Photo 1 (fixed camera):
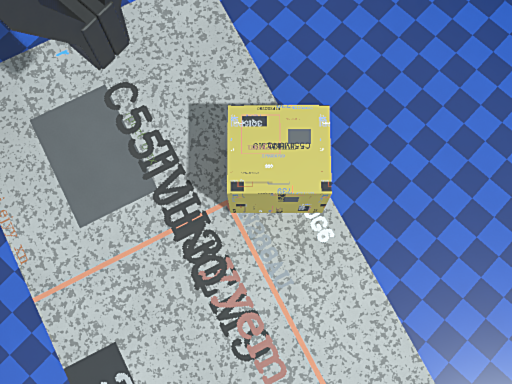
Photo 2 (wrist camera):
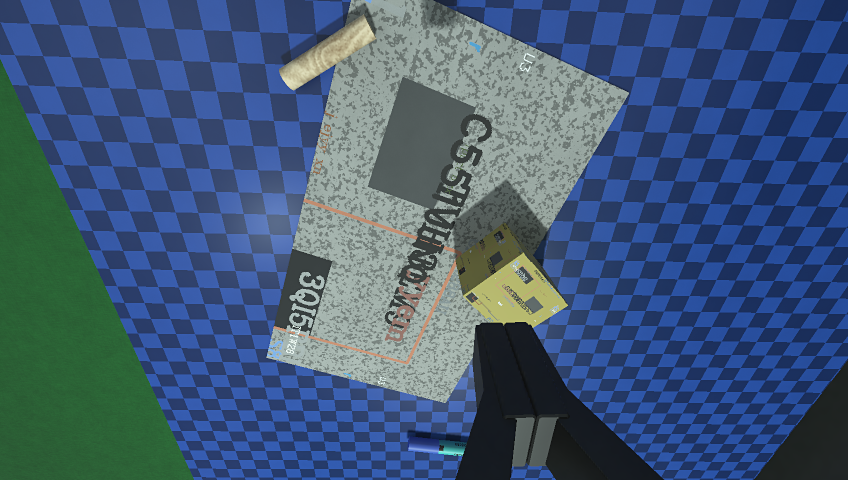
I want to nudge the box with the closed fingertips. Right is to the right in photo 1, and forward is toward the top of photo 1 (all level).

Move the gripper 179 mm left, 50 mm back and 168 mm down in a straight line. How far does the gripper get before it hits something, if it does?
All the way
